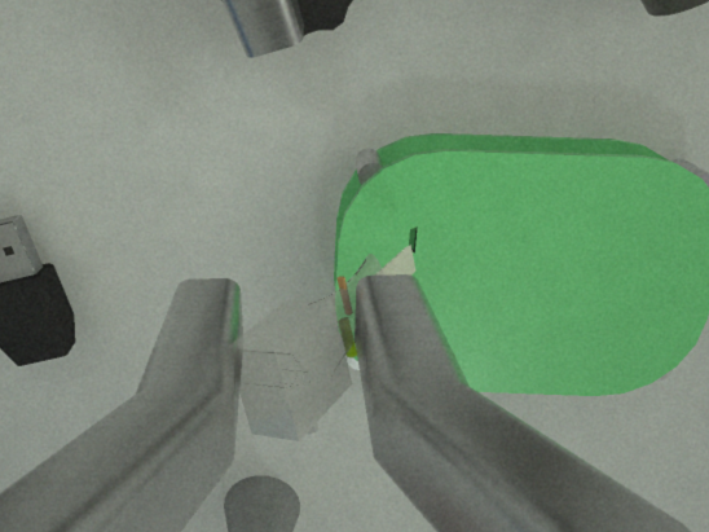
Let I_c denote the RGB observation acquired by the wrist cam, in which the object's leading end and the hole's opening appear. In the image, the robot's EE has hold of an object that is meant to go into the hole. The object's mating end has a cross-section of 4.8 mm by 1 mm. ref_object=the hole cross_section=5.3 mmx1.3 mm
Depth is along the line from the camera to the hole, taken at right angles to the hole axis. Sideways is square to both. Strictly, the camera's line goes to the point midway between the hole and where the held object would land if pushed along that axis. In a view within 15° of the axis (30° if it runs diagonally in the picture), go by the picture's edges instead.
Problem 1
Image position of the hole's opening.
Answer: [412, 239]
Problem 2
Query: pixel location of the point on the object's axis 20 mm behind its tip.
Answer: [356, 308]
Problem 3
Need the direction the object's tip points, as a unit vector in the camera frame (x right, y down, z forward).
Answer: [0.53, -0.37, 0.76]
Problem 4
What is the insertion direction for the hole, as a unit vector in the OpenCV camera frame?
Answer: [0.02, -0.37, 0.93]
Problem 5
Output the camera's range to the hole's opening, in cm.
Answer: 13.4 cm
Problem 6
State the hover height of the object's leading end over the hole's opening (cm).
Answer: 0.96 cm
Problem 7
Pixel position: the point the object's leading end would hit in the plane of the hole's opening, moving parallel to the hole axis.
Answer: [404, 237]
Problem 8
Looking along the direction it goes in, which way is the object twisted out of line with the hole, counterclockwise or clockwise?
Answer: It's twisted 16° counterclockwise out of line.
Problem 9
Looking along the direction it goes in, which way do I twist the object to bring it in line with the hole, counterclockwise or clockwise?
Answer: Twist it 16° clockwise.
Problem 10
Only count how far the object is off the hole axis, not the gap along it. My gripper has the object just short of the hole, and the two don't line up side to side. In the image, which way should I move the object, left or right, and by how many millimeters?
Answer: Right, 1.3 mm
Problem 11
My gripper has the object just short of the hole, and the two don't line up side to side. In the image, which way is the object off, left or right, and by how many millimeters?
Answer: Left, 1.3 mm
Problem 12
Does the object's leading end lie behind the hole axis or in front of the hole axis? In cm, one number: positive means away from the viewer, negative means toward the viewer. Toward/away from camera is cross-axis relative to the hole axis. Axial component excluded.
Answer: -0.09
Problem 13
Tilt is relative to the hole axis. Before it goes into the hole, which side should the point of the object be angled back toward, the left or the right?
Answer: It should be angled back toward the left.
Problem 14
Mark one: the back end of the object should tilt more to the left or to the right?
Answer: right
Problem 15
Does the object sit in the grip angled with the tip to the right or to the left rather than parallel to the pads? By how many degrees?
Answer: right, 33°
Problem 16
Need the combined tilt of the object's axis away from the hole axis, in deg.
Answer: 31°
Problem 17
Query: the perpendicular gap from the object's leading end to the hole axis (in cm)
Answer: 0.16 cm
